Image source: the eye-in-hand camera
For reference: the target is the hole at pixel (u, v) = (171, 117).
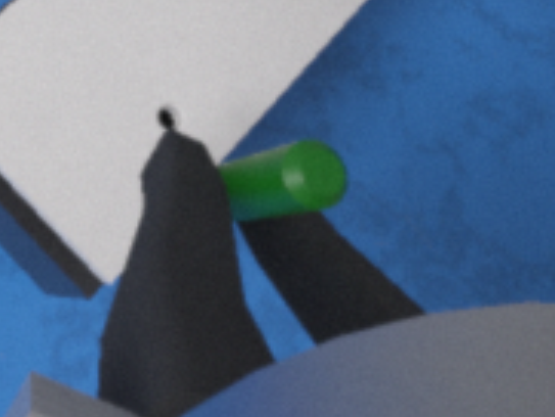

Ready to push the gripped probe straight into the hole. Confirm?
No. Move the gripped probe 20.3 mm up in the image and 20.7 mm farther from the camera. Then push it straight in.
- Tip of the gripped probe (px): [142, 210]
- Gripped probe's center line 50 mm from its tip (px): [235, 191]
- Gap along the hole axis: 7.5 mm
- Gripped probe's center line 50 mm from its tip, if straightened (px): [235, 191]
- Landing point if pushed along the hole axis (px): [132, 213]
